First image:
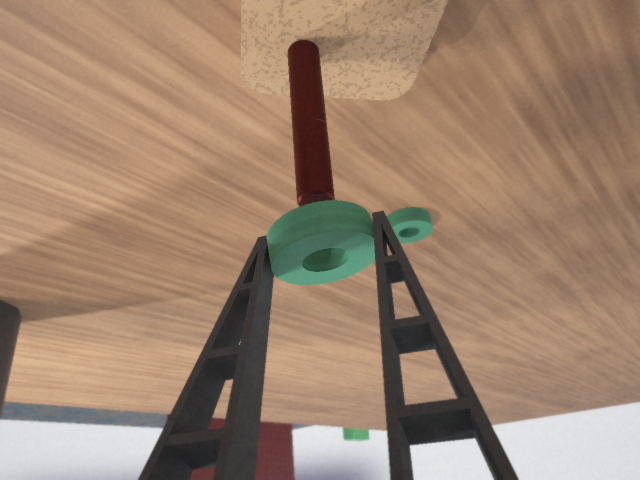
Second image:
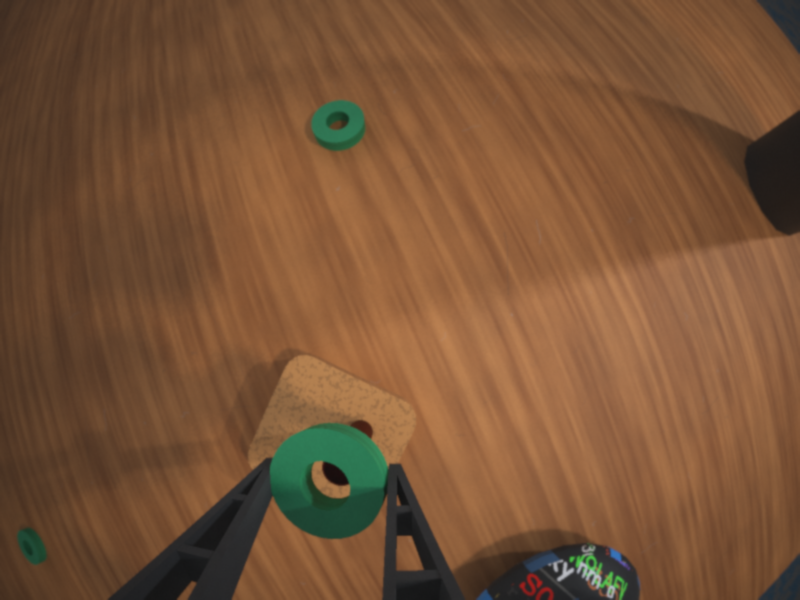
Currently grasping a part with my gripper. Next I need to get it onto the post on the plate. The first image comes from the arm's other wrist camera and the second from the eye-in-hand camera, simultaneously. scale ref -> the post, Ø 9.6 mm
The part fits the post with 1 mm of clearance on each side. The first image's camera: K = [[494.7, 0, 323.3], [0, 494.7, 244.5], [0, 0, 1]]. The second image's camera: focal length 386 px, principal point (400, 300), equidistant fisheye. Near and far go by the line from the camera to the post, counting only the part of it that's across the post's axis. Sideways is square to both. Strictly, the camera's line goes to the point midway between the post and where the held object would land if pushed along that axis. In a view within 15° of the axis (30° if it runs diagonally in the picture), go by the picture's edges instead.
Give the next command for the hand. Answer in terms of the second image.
Swing the part's rear end 6 deg to the right and 3 deg toward the viewer, pivoting on its leading end. Then push it straight on.
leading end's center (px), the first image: (319, 230)
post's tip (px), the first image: (316, 203)
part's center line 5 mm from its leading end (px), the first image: (323, 248)
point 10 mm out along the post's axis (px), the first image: (319, 238)
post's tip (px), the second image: (339, 469)
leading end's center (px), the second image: (334, 475)
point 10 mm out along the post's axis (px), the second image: (333, 481)
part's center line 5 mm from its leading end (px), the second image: (328, 481)
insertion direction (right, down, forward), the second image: [0.00, 0.16, 0.99]
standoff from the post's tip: 8 mm
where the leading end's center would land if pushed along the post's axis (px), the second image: (339, 467)
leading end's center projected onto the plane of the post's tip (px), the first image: (317, 204)

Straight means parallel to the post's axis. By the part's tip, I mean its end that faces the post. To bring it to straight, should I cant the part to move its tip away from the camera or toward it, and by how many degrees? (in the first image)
Tip toward the camera, 2°
